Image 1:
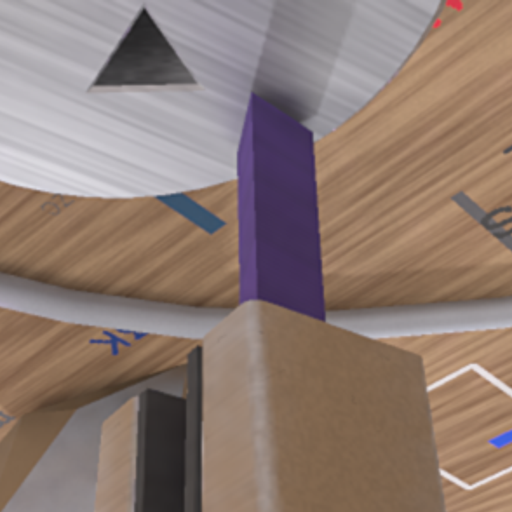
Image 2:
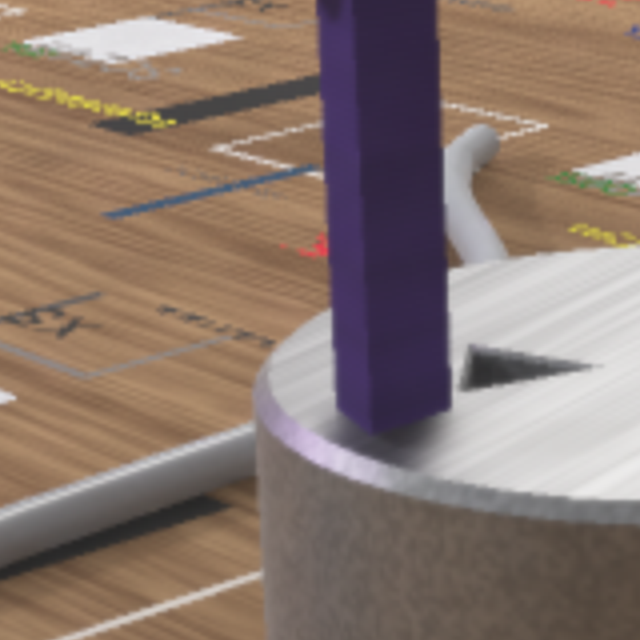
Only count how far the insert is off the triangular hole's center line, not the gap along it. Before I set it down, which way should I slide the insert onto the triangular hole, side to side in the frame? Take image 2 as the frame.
Right
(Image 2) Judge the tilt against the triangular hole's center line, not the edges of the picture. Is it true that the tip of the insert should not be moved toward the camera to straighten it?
Yes
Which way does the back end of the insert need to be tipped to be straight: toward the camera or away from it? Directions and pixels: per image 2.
The back end needs to be tipped toward the camera.
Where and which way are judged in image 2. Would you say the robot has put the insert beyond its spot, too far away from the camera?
No
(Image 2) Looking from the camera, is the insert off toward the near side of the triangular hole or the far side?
Near side
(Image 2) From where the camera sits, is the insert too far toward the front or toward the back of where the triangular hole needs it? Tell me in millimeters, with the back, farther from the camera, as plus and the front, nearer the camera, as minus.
-12.8 mm
